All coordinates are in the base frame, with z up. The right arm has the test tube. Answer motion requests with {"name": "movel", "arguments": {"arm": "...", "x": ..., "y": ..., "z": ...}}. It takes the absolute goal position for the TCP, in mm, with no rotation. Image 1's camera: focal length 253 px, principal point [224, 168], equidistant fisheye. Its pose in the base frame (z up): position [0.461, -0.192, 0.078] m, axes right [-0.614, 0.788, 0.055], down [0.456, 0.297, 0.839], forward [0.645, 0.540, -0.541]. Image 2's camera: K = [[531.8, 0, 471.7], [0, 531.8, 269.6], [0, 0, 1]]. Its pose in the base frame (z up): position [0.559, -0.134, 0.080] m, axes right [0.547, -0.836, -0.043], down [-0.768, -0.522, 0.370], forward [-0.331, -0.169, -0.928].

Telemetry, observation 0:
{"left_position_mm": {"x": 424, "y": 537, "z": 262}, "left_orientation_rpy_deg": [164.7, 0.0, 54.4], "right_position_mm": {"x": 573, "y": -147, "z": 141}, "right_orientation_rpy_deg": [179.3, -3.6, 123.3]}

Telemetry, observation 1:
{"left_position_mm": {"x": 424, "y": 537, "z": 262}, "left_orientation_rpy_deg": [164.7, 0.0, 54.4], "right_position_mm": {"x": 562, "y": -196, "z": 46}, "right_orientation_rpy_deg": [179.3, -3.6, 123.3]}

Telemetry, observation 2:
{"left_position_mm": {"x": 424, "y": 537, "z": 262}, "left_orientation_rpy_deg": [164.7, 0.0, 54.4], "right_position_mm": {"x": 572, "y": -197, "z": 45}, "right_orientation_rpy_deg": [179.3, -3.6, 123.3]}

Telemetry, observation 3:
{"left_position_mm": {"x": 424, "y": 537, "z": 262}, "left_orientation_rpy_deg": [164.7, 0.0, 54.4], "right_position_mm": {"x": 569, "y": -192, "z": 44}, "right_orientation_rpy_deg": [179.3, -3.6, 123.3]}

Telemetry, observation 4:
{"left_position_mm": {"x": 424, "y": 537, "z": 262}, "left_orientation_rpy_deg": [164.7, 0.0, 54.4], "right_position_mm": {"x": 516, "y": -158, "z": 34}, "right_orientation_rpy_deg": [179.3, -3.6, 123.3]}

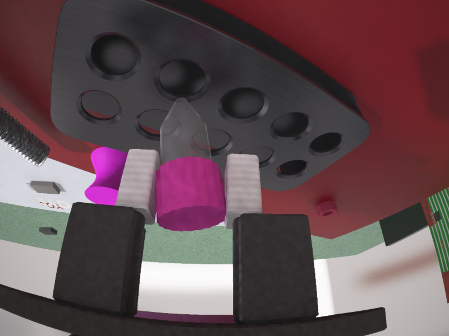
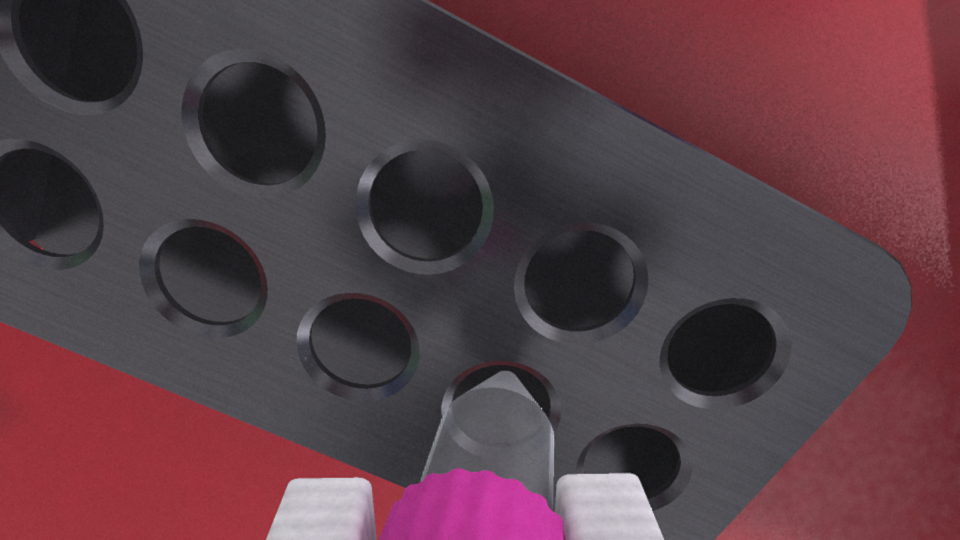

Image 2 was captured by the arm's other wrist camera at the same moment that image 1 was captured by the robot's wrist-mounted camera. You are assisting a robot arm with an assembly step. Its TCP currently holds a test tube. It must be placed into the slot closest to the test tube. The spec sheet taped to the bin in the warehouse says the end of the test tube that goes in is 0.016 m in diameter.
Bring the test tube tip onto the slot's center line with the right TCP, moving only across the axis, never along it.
{"name": "movel", "arguments": {"arm": "right", "x": 509, "y": -162, "z": 34}}
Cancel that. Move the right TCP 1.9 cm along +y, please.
{"name": "movel", "arguments": {"arm": "right", "x": 516, "y": -139, "z": 34}}
